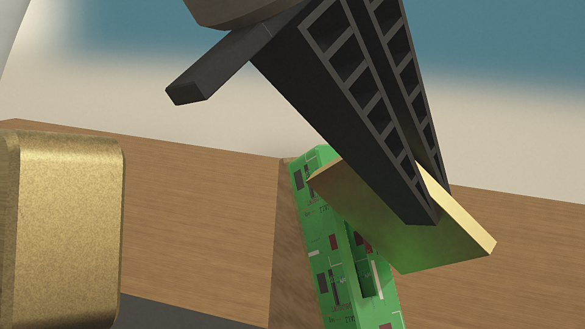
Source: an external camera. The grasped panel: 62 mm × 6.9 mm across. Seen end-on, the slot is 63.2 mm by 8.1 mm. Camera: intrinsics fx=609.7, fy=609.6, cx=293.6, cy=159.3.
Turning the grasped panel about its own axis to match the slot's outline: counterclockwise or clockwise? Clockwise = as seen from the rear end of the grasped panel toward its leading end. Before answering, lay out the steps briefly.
Across its leading end, its midline runs from (309, 176) to (404, 269)
Matched to the slot, that would run from (342, 159) to (373, 291)
So it's rolled about 38° counterclockwise
=> Clockwise

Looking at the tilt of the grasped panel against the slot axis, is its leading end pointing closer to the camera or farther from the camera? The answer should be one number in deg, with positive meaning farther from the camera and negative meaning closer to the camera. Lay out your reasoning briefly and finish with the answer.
If it were straight, the grasped panel would be seen about 38° from end-on
It's seen about 32° from end-on
Its rear end leans 38 - 32 = 6° closer to the camera, so its leading end points farther from the camera
=> 6

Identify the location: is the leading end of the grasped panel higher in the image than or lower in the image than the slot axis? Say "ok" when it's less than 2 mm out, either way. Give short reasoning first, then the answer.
Leading end at (357, 223), slot at (353, 228)
Gap along the axis ≈ 4.3 mm
Pushed straight in, it lands at (352, 225)
Its miss has a component of 3.0 px up in the image
Scale that way ≈ 2.18 px/mm
Offset = 3.0 / 2.18 = 1.4 mm
=> ok

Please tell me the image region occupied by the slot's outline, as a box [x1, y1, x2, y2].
[330, 163, 377, 298]

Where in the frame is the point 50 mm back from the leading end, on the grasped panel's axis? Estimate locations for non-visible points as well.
(421, 198)

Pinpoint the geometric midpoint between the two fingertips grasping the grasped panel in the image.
(429, 211)

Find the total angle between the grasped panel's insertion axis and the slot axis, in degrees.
6 degrees
